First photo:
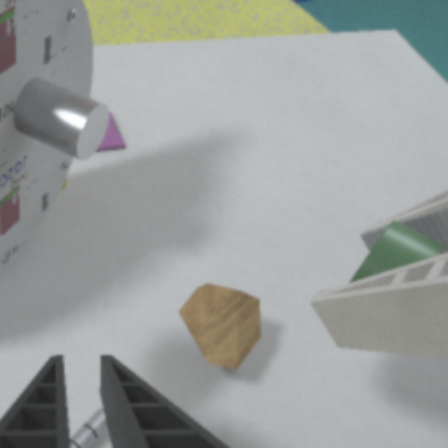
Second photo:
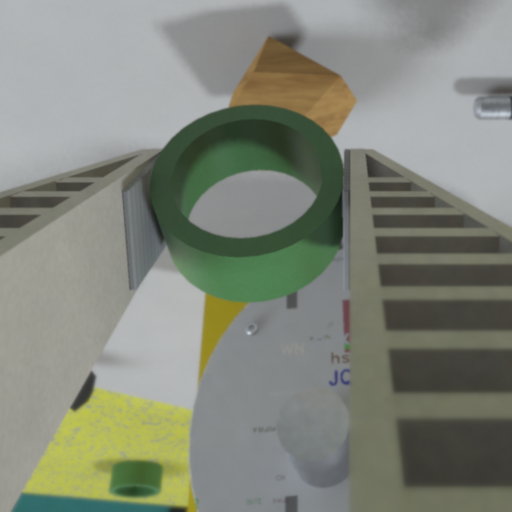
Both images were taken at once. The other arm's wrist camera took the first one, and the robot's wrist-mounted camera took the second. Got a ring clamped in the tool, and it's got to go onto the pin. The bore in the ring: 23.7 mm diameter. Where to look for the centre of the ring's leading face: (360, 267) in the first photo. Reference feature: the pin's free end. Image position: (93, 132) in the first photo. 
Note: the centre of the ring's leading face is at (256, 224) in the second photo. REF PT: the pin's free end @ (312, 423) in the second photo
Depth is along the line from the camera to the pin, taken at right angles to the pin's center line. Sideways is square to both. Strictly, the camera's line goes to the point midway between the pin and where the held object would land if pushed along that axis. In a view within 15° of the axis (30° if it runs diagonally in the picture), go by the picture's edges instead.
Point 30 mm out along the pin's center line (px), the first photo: (174, 168)
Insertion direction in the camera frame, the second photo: [0.09, 0.61, 0.79]
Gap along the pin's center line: 90.4 mm
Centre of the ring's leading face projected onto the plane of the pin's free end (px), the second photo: (321, 408)
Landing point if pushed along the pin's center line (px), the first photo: (88, 145)
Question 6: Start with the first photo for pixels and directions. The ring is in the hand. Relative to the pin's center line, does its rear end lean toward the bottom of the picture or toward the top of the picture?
Down
